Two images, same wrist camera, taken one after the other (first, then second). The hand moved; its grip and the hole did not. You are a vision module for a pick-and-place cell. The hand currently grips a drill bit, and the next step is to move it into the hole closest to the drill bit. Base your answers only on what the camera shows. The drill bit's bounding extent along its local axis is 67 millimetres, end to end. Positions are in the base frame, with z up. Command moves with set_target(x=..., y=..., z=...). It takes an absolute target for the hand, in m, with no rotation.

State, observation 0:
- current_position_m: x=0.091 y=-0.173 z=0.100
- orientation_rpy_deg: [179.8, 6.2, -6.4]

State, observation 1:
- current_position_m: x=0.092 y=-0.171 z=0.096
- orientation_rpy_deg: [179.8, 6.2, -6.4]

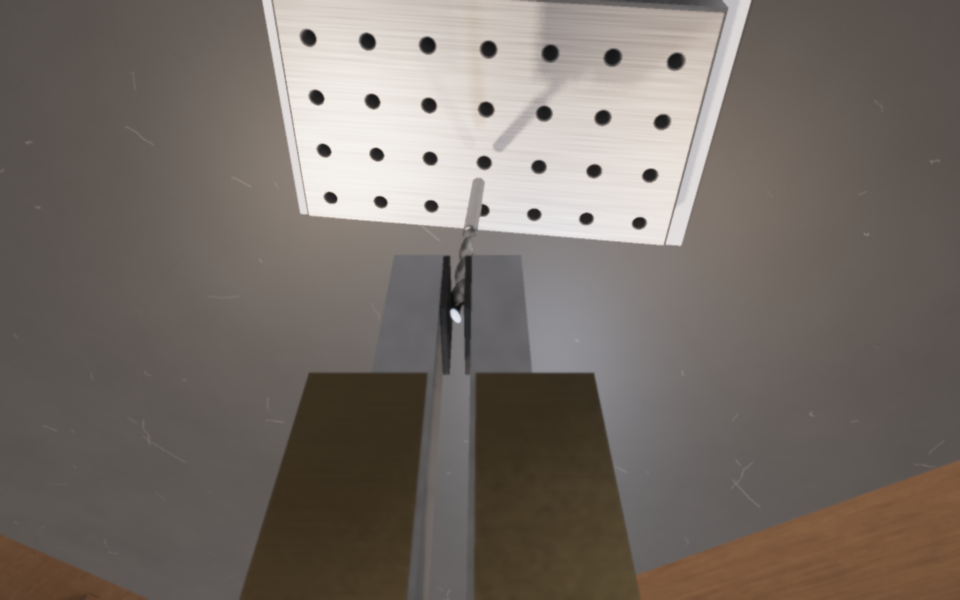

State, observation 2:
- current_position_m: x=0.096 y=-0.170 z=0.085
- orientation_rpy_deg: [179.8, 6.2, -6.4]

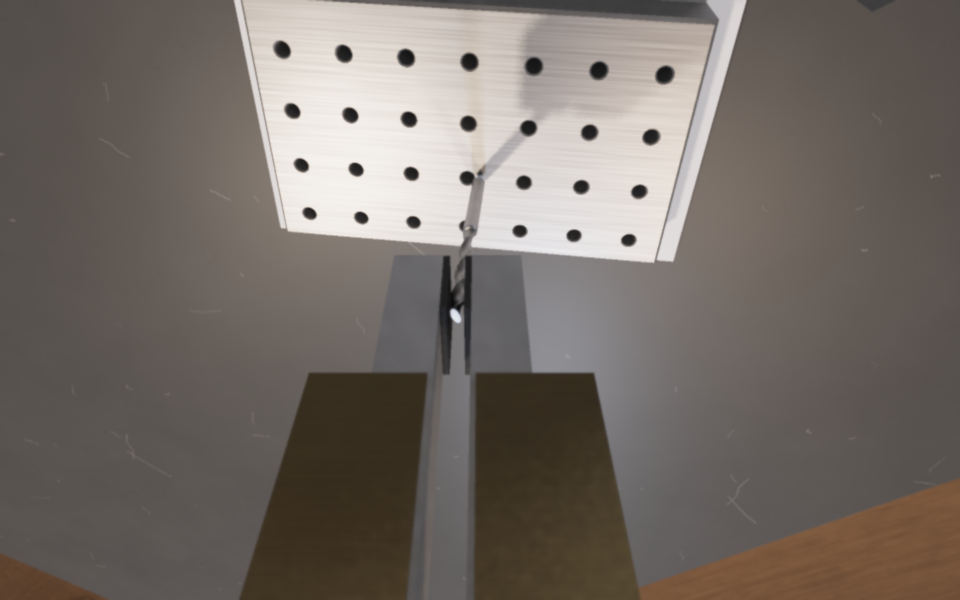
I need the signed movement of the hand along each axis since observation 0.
x=0.005 y=0.003 z=-0.015
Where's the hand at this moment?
x=0.096 y=-0.170 z=0.085
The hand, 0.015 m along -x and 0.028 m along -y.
set_target(x=0.081, y=-0.198, z=0.085)
